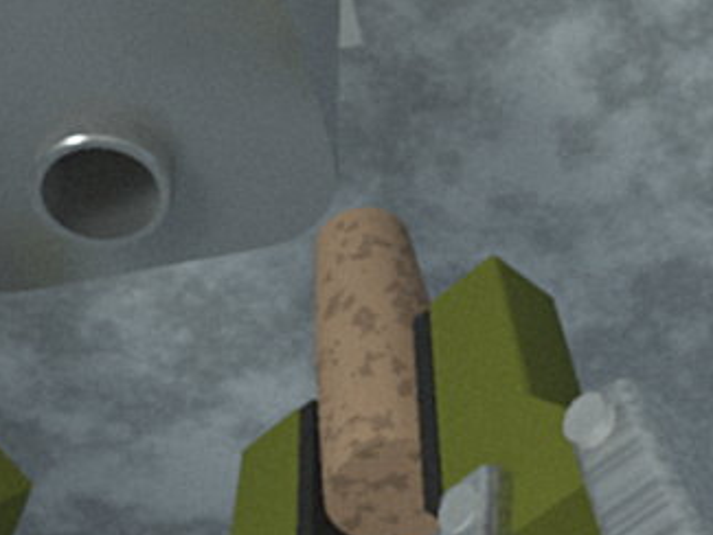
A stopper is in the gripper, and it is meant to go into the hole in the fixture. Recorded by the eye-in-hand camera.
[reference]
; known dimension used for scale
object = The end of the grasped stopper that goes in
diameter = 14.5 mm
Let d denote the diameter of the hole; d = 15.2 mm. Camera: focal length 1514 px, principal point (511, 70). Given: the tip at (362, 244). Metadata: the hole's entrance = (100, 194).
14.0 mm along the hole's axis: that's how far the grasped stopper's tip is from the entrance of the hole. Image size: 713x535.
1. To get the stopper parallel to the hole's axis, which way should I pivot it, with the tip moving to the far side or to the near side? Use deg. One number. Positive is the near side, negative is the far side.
1
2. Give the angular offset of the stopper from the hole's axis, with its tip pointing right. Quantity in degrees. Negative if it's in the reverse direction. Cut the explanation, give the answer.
-5
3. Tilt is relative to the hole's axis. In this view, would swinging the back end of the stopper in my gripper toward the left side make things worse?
No
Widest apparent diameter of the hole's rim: 120 px
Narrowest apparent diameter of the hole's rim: 91 px
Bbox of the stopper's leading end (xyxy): [315, 207, 409, 281]
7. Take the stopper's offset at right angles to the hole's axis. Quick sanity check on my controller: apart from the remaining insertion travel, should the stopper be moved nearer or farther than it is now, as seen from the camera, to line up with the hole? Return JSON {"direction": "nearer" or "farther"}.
{"direction": "farther"}
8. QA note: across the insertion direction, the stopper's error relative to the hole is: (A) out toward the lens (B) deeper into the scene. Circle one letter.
A
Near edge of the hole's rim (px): (103, 147)
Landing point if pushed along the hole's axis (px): (362, 176)
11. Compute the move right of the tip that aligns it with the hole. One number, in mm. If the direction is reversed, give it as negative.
-33
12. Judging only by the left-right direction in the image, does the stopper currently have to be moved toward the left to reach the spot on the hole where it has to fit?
Yes
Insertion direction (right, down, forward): [-0.08, -0.55, 0.83]
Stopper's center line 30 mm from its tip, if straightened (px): (363, 425)
